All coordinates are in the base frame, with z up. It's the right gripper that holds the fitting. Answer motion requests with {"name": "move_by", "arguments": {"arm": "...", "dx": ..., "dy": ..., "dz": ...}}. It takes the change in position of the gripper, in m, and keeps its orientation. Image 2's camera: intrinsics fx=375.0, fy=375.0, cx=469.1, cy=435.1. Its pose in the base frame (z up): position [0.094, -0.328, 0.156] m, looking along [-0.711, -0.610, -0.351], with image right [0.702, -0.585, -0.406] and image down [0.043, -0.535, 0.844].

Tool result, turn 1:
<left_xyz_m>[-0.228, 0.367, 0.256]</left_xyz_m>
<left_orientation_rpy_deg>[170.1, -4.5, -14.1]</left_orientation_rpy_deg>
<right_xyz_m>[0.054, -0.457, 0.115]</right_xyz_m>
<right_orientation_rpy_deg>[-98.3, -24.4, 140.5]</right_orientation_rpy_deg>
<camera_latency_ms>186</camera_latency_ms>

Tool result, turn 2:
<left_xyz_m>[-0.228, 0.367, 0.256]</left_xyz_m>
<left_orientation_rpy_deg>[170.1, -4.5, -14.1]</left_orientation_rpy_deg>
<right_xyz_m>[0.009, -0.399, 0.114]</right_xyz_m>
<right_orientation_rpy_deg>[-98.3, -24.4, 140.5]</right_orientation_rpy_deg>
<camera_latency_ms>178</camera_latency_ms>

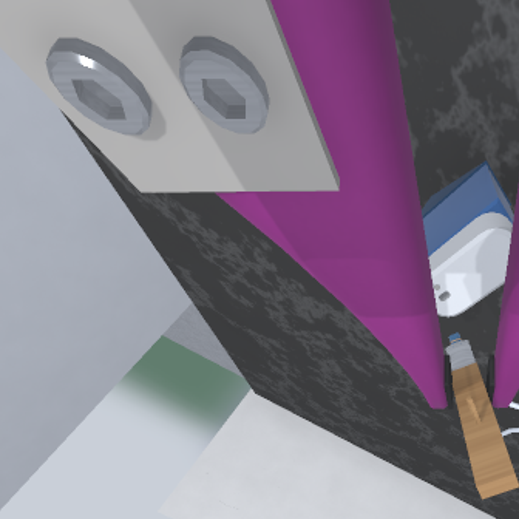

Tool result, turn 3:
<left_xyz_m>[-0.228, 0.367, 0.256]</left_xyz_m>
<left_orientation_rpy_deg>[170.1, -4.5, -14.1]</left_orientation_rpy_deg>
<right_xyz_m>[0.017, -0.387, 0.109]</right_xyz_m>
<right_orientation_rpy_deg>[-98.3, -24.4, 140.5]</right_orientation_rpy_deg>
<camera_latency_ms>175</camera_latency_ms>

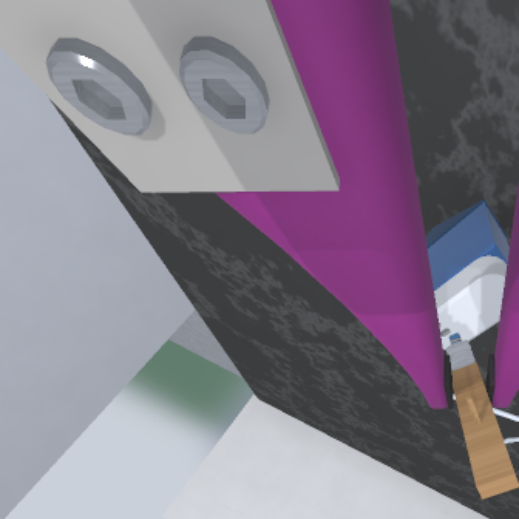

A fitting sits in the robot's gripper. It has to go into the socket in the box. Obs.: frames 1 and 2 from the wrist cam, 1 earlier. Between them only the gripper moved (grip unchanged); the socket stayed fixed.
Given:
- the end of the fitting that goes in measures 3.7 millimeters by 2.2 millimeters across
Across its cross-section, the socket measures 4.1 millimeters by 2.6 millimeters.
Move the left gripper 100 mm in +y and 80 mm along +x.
{"name": "move_by", "arguments": {"arm": "left", "dx": 0.080, "dy": 0.100, "dz": 0.000}}
